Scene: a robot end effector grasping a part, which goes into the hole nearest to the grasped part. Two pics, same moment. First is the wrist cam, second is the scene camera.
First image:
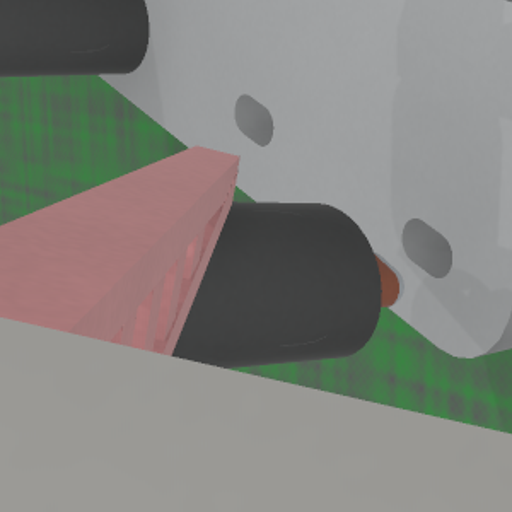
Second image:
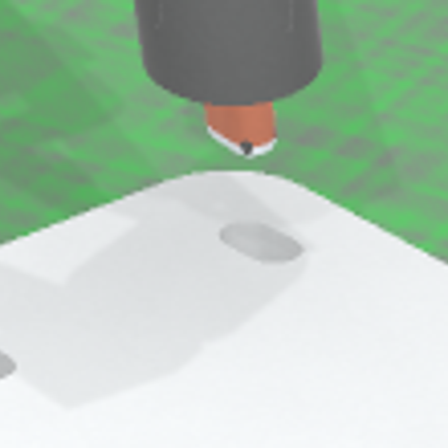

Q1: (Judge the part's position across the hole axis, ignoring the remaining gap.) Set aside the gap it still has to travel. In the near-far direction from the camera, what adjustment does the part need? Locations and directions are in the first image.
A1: Move it farther from the camera.
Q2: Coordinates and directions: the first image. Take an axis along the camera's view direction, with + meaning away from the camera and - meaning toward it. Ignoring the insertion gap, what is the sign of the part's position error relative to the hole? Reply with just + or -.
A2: -
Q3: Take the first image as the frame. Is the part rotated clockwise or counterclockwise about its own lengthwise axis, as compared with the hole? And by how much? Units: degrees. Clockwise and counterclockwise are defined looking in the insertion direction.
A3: 5° clockwise
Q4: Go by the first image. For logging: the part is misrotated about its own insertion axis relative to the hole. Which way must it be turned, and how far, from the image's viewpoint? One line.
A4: counterclockwise 5 degrees
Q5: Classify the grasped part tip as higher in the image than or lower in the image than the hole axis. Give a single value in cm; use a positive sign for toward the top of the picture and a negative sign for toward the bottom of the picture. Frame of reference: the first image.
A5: -0.2
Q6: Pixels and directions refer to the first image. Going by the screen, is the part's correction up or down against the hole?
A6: The correction is up on the screen.
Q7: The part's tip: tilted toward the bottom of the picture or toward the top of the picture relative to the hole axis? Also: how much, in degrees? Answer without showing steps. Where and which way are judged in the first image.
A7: 6° down
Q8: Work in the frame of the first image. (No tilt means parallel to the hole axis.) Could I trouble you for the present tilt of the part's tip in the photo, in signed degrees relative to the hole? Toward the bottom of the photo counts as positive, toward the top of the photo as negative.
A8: +6°
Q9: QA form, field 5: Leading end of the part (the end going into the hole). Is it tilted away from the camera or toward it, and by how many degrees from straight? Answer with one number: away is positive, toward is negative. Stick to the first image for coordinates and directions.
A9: 4°
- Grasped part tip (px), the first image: [383, 278]
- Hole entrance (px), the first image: [426, 248]
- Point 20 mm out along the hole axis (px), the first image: [278, 271]
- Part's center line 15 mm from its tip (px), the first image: [269, 282]
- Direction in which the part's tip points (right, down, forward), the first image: [0.66, -0.03, 0.75]
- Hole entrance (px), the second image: [260, 242]
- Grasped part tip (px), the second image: [242, 138]
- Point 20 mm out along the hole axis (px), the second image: [258, 31]
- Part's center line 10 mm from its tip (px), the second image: [229, 36]
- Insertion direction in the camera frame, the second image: [-0.05, 0.79, 0.61]
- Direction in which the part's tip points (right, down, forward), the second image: [0.04, 0.74, 0.67]
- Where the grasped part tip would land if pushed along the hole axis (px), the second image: [244, 226]
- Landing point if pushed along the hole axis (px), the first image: [443, 267]
